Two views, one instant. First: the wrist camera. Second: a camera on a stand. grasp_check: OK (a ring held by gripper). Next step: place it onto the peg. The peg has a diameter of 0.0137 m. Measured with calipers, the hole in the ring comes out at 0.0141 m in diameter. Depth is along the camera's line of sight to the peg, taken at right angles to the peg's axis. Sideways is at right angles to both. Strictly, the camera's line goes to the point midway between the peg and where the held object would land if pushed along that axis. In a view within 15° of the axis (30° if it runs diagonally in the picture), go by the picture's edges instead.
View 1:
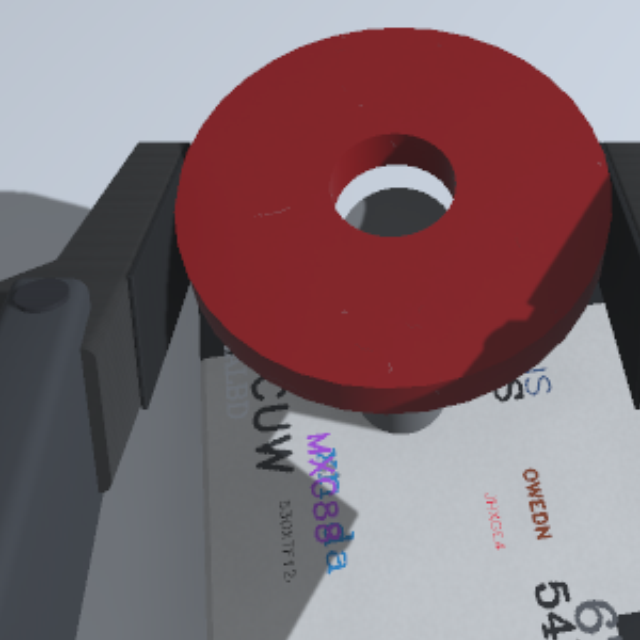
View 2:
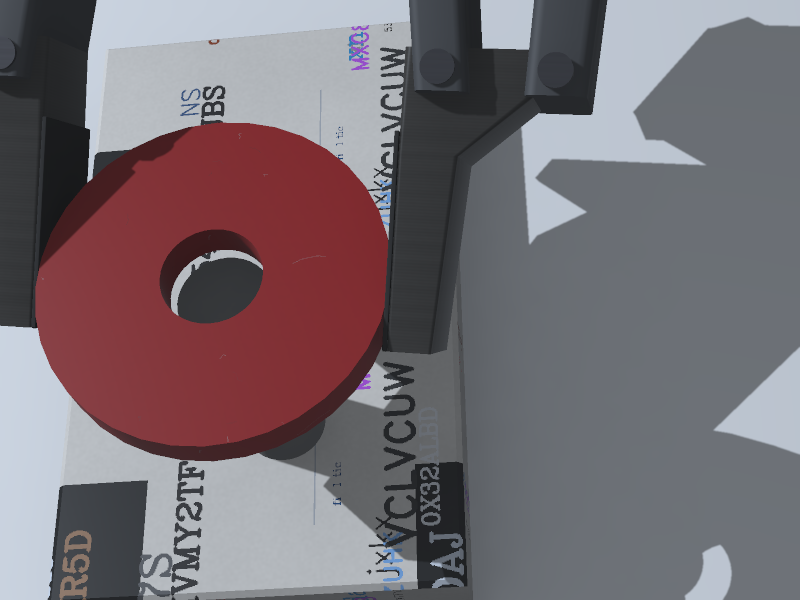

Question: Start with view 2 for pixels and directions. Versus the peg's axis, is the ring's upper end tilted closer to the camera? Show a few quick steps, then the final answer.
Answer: If it were straight, the ring would be seen about 32° from end-on
It's seen about 29° from end-on
Its upper end leans 32 - 29 = 3° closer to the camera, so its lower end points farther from the camera
Answer: yes
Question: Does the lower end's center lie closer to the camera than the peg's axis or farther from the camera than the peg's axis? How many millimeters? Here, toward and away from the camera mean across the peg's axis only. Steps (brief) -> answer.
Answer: View 2: lower end at (220, 295), peg at (224, 300)
View 1: lower end at (394, 214), peg at (398, 236)
Let g be the gap along the axis, d the offset away from view 2's camera, and s the offset to the right in view 2
s ≈ -0.2 mm
In view 2 it looks 0.8 mm out along the axis: 0.52 g + 0.85 d = 0.8
In view 1 it looks 2.6 mm out along the axis: 0.51 g - 0.72 d - 0.46 s = 2.6
Solving: g = 3.4 mm, d = -1.1 mm
Answer: closer, 1.1 mm
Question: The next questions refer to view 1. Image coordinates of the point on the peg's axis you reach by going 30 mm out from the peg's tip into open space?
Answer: (396, 75)
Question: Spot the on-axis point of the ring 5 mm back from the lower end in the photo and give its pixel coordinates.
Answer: (393, 188)
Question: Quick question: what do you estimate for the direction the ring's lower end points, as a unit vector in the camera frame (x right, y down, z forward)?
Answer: [0.03, 0.68, 0.73]
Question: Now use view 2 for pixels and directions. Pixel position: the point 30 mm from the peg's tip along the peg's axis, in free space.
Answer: (167, 183)
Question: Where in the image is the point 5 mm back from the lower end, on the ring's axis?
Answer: (212, 279)
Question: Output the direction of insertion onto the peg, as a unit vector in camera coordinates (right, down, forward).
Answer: [0.13, 0.47, 0.87]
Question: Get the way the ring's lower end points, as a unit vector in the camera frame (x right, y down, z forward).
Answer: [0.11, 0.43, 0.90]
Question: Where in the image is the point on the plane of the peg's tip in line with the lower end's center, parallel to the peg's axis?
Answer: (226, 306)
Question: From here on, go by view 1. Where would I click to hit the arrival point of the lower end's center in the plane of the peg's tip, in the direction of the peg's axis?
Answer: (395, 229)
